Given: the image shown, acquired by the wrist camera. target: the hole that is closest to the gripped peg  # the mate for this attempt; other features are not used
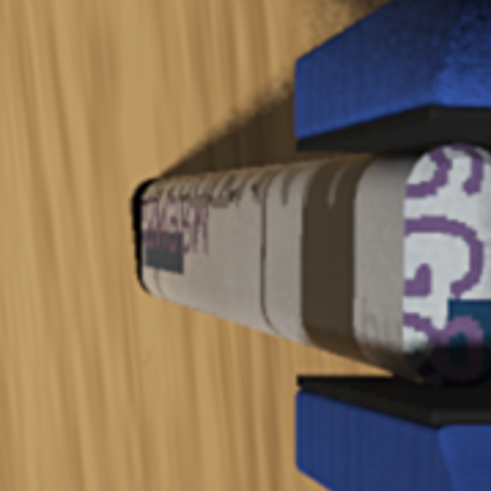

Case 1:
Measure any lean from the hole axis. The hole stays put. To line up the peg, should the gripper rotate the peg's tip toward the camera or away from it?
Rotate the tip 9° toward the camera.

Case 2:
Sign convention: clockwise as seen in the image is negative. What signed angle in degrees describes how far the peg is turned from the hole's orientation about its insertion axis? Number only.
-7

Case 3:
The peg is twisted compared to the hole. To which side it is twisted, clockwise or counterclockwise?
Clockwise

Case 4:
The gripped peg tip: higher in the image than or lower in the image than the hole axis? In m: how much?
Higher, 0.0001 m

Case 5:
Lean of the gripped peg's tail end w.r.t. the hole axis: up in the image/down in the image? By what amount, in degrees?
Up, 1 degree

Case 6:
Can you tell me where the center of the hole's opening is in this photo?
x=159, y=237

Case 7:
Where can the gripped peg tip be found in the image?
x=167, y=238

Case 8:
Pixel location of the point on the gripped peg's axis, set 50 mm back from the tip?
x=259, y=247

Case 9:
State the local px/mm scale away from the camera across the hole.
5.4

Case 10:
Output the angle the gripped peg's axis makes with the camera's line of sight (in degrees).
14 degrees

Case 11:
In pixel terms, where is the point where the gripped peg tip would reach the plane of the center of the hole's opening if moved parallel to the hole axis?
x=158, y=236
